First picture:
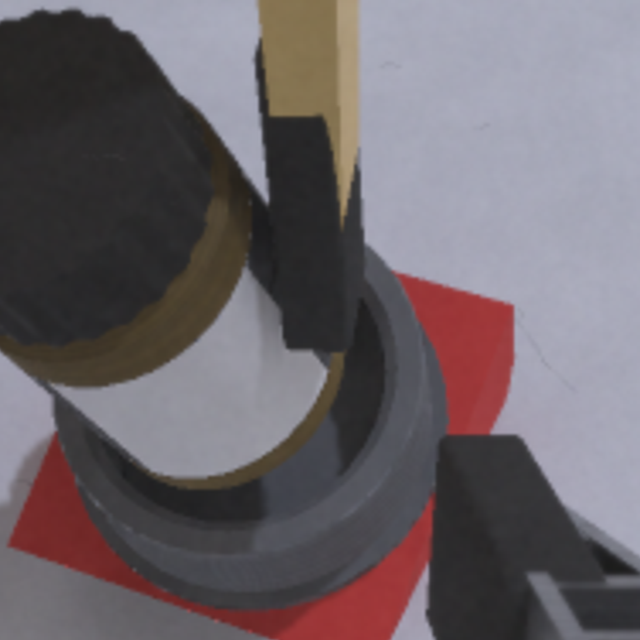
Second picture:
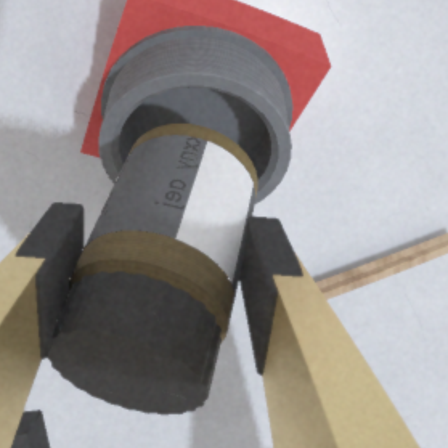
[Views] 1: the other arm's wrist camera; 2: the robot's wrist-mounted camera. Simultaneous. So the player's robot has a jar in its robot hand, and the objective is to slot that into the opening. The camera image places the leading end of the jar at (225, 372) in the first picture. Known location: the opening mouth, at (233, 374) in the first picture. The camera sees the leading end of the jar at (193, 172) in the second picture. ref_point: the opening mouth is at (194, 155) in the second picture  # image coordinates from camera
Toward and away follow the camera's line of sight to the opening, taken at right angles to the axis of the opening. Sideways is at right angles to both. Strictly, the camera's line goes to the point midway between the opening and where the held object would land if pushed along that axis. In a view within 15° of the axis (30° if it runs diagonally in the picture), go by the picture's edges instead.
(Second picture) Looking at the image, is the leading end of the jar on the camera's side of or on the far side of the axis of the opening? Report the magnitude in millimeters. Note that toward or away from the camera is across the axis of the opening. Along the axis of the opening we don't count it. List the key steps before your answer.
The second picture: leading end at (193, 172), opening at (194, 155)
The first picture: leading end at (225, 372), opening at (233, 374)
Let g be the gap along the axis, d the offset away from the second picture's camera, and s the offset to the right in the second picture
s ≈ -0.2 mm
In the second picture it looks 4.1 mm out along the axis: 0.65 g + 0.76 d = 4.1
In the first picture it looks 0.6 mm out along the axis: 0.4 g - 0.83 d - 0.39 s = 0.6
Solving: g = 4.5 mm, d = 1.5 mm
Final answer: far side, 1.5 mm

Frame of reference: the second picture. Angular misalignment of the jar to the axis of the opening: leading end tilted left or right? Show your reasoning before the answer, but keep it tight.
Leading end at (193, 172)
50 mm back along its center line: (132, 354)
If it were straight, that would be at (184, 363)
The difference has a component of 52.1 px left
At about 5.56 px/mm, that's 52.1 / 5.56 = 9.4 mm
Its tail end leans asin(9.4 / 50) = 11° that way, so its leading end points right
Final answer: right

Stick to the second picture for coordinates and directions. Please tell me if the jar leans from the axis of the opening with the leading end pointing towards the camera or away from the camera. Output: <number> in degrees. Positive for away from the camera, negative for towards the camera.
1
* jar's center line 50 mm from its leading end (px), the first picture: (44, 174)
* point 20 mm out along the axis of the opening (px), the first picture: (204, 308)
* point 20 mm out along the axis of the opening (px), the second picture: (192, 216)
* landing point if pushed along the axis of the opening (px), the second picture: (193, 160)
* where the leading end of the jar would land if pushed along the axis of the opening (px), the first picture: (231, 385)

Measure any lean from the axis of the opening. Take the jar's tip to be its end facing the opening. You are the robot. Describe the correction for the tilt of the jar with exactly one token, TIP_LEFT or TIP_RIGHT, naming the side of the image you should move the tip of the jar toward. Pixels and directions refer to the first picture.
TIP_LEFT

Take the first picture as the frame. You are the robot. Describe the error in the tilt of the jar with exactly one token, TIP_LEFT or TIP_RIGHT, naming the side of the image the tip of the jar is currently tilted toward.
TIP_RIGHT
